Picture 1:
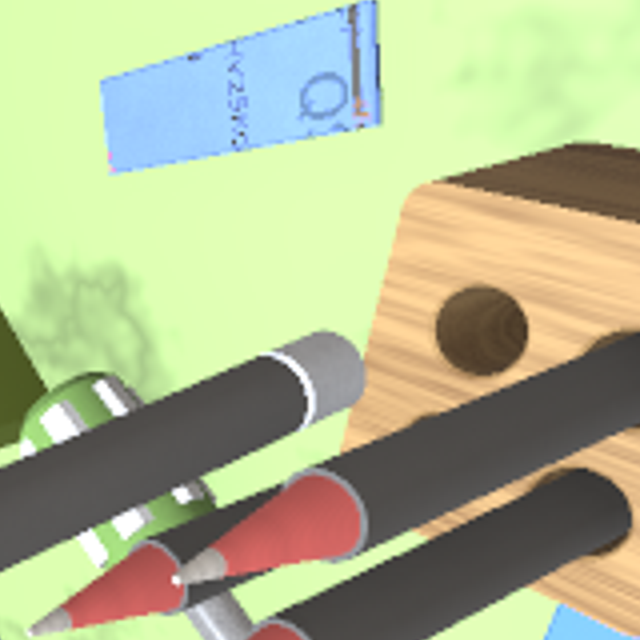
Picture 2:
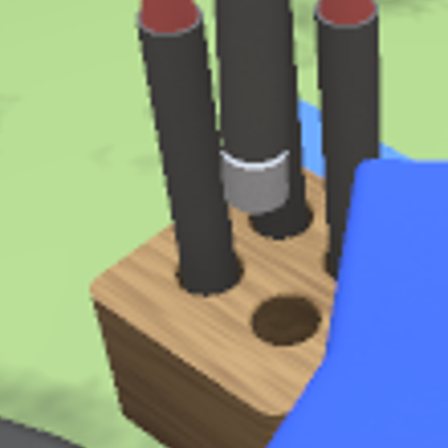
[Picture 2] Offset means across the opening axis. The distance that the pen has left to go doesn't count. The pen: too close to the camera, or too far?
Too close

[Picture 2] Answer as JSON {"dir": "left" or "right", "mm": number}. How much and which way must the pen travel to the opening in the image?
{"dir": "right", "mm": 2.5}

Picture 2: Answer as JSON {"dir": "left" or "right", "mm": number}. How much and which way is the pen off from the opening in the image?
{"dir": "left", "mm": 2.5}

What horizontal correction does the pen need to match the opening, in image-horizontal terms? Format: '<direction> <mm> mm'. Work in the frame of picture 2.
right 2.5 mm

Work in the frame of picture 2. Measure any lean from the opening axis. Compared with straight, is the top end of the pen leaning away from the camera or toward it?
Away

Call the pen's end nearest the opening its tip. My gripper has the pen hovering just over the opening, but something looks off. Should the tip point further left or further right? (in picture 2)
Further right.
